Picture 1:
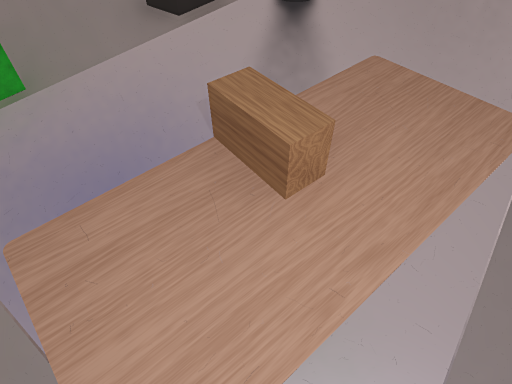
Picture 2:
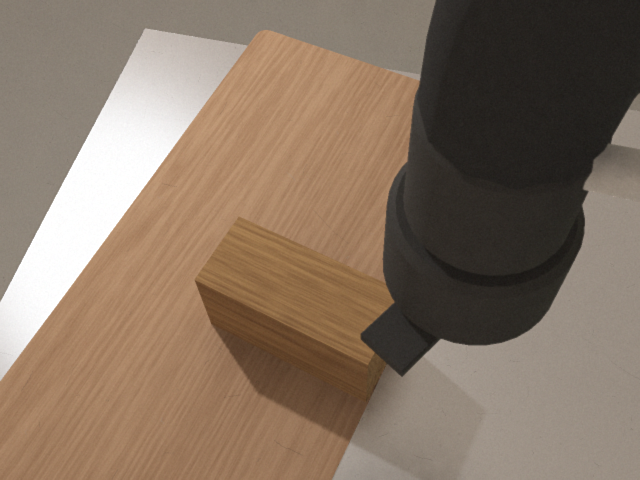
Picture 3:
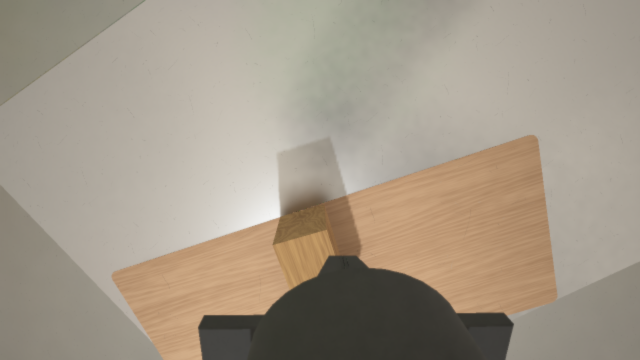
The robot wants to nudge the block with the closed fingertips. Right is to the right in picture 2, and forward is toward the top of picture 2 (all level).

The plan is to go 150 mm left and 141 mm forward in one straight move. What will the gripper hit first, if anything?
Nothing
